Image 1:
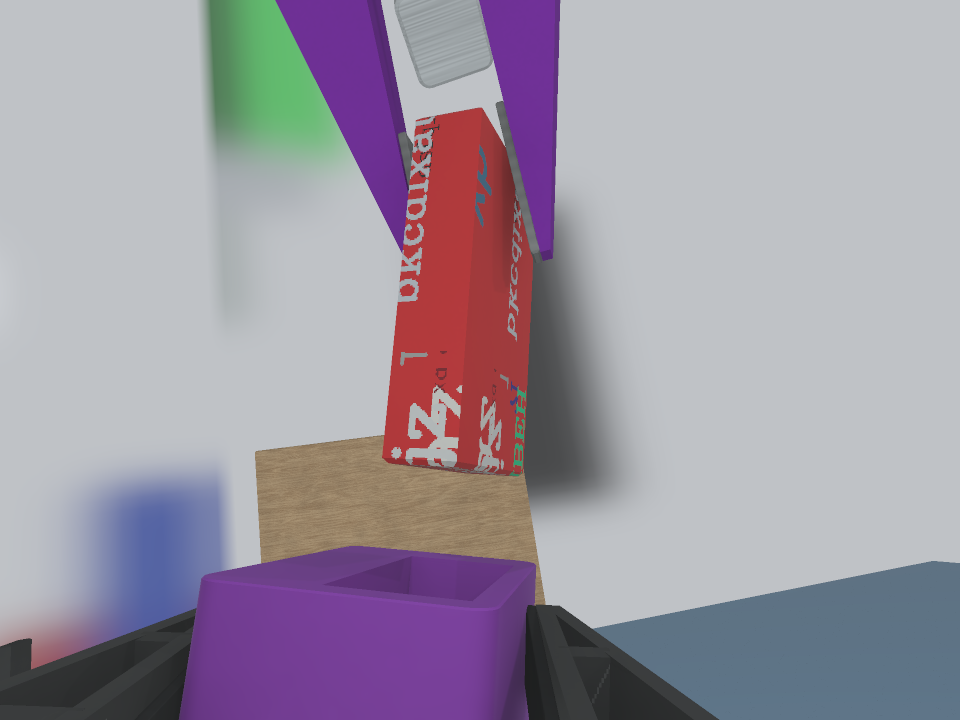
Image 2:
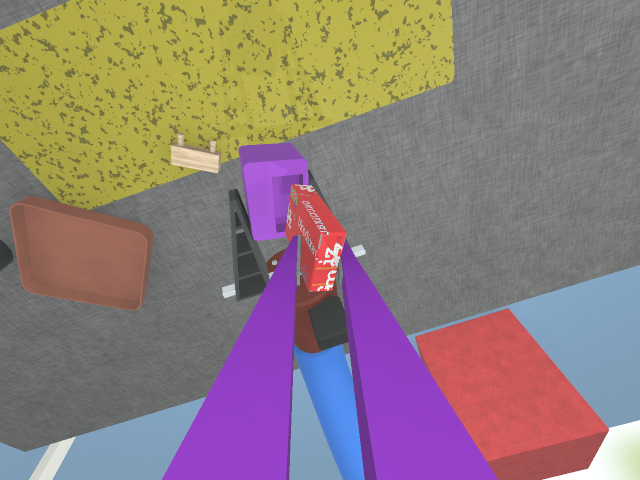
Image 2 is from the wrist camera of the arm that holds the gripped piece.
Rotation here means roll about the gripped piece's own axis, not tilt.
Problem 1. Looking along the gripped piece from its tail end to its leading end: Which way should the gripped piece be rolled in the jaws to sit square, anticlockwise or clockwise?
Anticlockwise
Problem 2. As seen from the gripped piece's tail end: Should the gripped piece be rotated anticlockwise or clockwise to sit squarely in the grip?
Anticlockwise
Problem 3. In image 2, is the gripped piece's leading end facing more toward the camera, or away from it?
Away
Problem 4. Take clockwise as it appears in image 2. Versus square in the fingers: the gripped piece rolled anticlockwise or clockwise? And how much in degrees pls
Clockwise, 8.7 degrees
